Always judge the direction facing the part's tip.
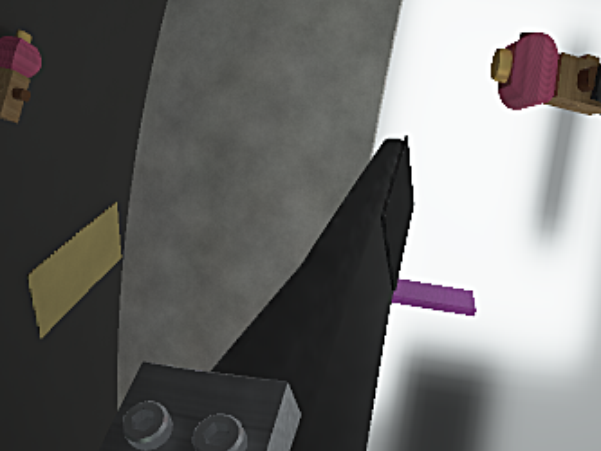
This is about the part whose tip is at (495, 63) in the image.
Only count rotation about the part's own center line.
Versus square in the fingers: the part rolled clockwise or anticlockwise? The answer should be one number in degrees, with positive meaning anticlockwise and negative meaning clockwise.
+12
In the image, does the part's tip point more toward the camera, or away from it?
Toward
